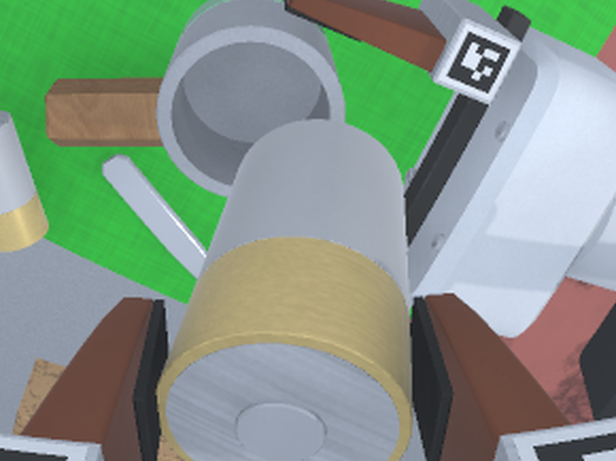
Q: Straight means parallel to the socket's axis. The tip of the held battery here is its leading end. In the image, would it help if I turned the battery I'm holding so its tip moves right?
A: No
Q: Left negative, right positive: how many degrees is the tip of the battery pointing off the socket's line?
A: 8°
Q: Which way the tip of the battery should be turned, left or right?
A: It should be turned to the left.
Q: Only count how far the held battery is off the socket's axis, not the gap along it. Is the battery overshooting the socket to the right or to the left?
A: right
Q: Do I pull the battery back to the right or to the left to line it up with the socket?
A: left
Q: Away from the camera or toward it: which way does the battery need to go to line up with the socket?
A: toward
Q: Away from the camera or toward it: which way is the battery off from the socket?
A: away
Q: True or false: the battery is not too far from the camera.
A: False
